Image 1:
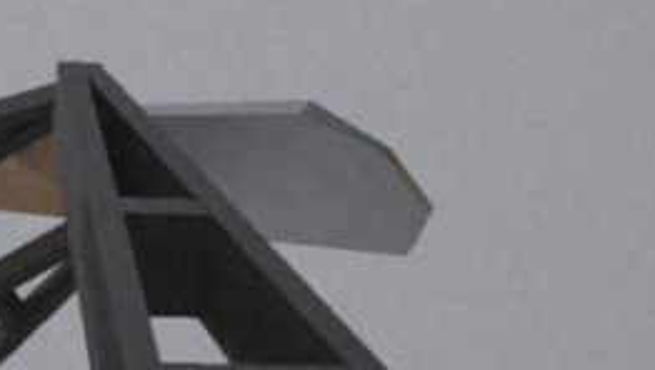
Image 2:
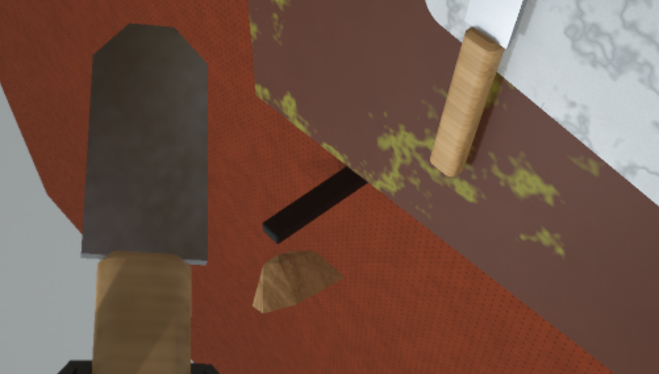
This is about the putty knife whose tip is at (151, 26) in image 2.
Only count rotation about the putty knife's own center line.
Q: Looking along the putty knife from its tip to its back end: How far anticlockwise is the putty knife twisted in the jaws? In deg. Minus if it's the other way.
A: +4.0

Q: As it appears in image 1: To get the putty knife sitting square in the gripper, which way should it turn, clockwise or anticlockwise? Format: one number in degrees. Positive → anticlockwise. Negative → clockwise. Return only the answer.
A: -4.0

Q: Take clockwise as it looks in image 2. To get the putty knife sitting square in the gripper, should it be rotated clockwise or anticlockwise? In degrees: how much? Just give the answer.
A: Anticlockwise, 4.0 deg

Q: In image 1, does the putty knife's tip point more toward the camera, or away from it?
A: Toward

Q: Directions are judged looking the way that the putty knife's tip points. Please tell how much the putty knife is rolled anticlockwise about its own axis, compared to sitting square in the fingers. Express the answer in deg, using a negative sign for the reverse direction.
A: -4.0
